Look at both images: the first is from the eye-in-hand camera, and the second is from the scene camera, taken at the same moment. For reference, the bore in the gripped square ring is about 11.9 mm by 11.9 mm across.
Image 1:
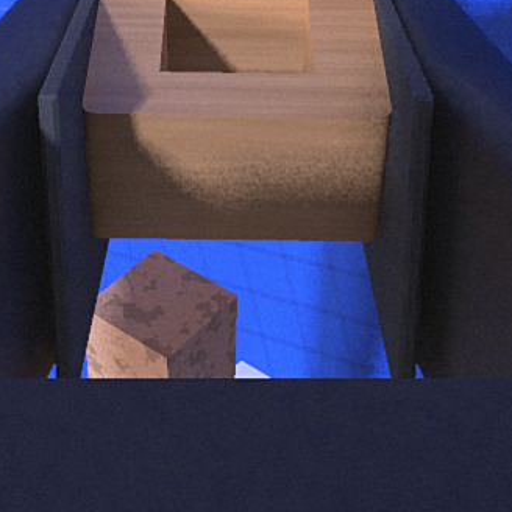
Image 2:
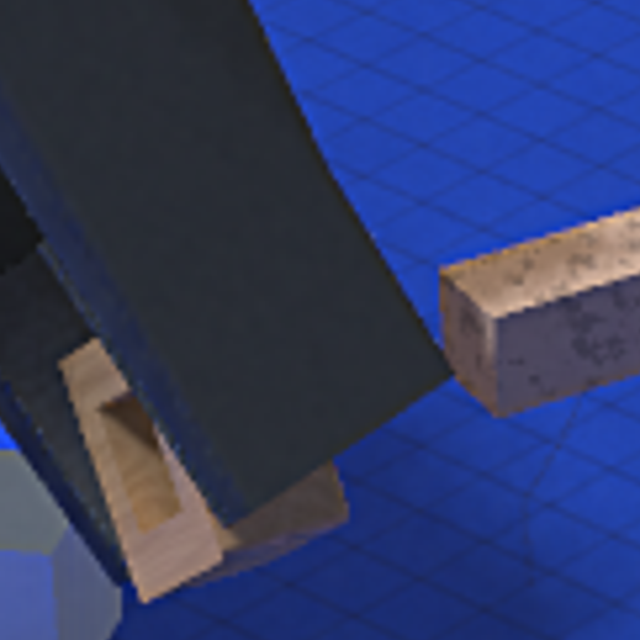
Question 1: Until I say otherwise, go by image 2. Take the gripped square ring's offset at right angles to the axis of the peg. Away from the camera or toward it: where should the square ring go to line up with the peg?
Toward it
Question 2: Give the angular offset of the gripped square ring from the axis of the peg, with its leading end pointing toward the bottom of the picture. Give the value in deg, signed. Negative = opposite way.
0
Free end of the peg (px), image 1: x=160, y=301
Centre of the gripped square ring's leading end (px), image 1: x=234, y=153
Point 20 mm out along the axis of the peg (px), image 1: x=156, y=134
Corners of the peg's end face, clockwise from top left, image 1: x=82, y=307, x=154, y=249, x=237, y=295, x=167, y=358
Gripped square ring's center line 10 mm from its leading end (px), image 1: x=236, y=58
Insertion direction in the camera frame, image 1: [-0.02, 0.79, 0.61]
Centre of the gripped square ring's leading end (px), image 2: x=269, y=419
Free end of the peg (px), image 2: x=468, y=343
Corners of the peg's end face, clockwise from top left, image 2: x=437, y=269, x=493, y=317, x=498, y=419, x=443, y=369
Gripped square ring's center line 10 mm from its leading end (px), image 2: x=167, y=451
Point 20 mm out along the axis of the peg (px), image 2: x=265, y=406
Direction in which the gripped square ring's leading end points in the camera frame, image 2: [0.83, -0.25, 0.50]
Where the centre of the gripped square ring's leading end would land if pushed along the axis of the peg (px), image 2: x=444, y=365
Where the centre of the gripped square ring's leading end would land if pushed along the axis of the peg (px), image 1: x=231, y=297
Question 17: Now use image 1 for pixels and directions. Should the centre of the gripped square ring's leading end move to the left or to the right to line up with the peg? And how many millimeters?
7 mm left
